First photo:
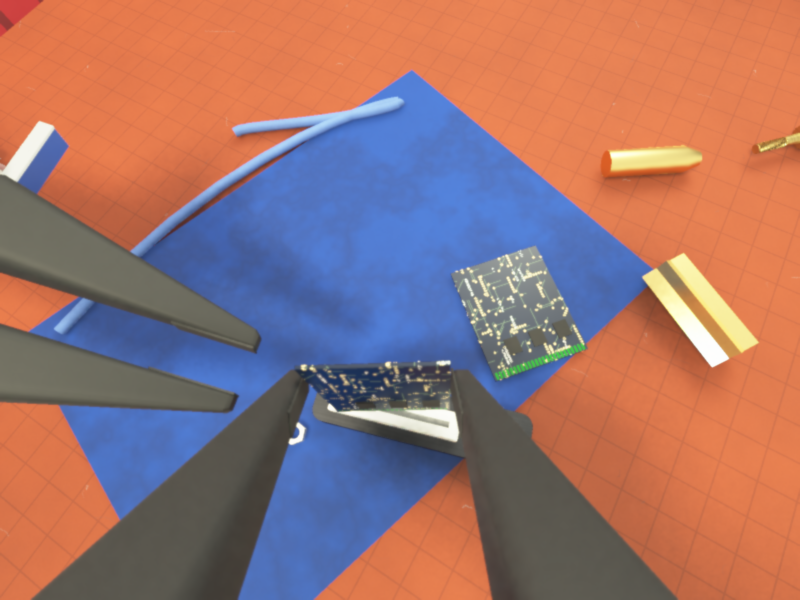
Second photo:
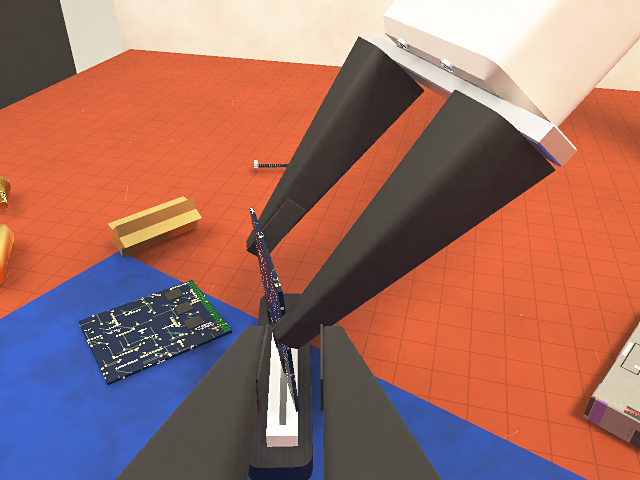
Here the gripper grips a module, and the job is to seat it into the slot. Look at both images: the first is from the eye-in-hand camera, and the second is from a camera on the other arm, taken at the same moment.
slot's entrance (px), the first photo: (394, 411)
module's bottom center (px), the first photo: (393, 409)
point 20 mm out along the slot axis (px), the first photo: (391, 405)
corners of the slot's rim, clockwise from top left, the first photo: (341, 395), (450, 421), (448, 428), (339, 401)
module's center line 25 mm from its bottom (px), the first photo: (386, 395)
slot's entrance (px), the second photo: (283, 374)
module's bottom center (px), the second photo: (283, 363)
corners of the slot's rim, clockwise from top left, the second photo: (281, 333), (288, 333), (286, 425), (278, 425)
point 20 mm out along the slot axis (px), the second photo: (282, 341)
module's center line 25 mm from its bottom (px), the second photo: (276, 322)
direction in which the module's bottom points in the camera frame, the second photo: [0.06, 0.79, 0.61]
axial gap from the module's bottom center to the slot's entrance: 7.3 mm
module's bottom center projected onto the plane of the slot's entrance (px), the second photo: (283, 374)
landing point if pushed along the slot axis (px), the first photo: (394, 411)
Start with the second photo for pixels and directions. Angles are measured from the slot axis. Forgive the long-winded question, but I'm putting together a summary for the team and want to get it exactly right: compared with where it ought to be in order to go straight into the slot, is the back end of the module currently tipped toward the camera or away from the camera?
Toward
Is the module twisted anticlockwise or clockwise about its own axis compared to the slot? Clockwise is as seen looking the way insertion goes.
anticlockwise
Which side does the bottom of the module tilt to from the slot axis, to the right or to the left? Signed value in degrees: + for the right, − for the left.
4.6
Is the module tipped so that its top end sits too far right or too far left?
left
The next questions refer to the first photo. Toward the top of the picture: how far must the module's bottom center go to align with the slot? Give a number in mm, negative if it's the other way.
-0.1
